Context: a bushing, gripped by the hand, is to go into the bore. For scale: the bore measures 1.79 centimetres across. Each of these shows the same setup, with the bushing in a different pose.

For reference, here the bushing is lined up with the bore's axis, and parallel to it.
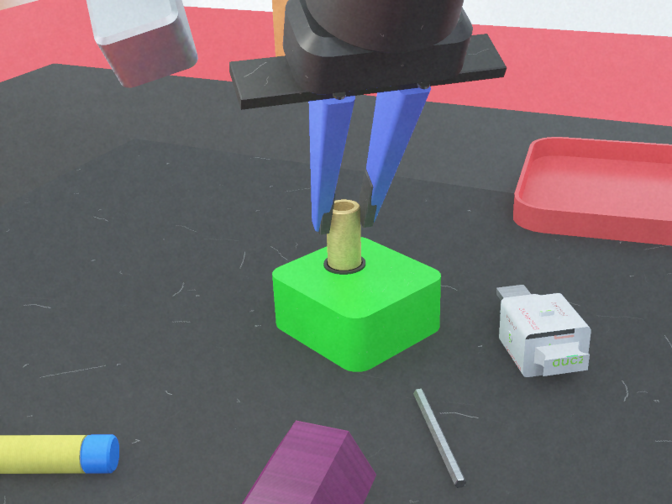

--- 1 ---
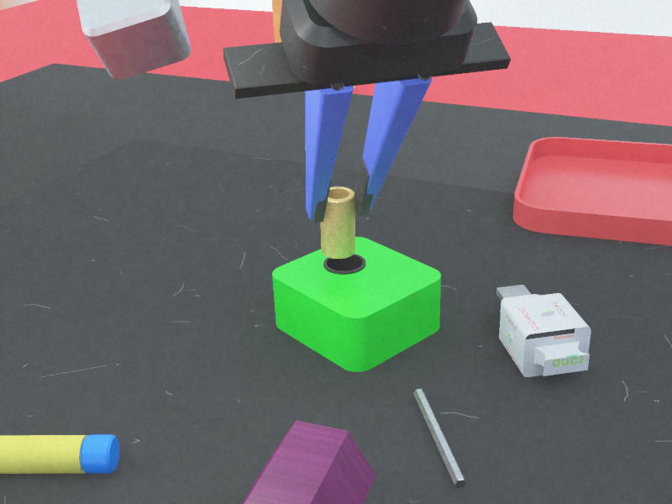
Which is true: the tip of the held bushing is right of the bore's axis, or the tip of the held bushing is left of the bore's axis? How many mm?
2.9 mm left

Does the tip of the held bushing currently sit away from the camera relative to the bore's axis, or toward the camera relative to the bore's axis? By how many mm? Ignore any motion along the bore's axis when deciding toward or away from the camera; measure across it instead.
5.0 mm toward

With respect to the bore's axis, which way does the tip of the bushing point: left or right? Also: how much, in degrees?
1° left

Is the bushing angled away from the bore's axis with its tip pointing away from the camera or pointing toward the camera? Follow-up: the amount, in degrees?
3° away

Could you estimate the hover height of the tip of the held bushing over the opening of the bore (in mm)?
9.4

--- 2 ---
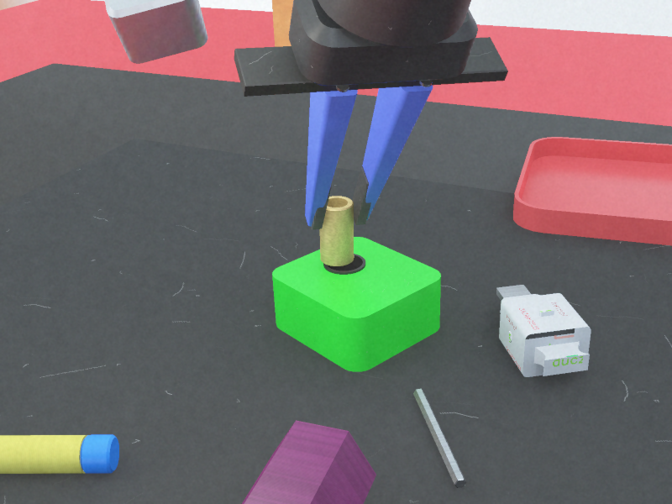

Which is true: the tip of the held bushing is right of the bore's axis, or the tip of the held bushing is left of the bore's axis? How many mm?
3.6 mm left

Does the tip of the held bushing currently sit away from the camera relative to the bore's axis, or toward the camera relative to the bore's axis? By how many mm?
2.6 mm away

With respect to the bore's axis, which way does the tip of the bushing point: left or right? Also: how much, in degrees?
1° left

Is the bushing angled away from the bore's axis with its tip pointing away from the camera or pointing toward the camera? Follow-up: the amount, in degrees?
1° away

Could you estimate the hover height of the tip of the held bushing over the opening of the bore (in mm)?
1.2
